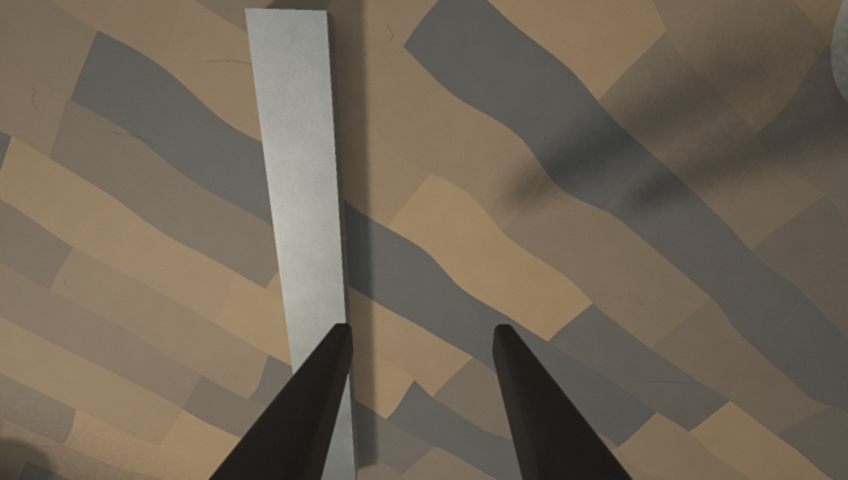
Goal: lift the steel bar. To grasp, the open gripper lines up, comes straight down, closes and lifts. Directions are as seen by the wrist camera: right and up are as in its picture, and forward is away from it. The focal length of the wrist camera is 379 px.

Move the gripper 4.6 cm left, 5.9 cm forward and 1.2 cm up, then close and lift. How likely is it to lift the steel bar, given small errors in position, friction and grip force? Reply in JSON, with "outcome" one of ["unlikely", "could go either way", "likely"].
{"outcome": "could go either way"}
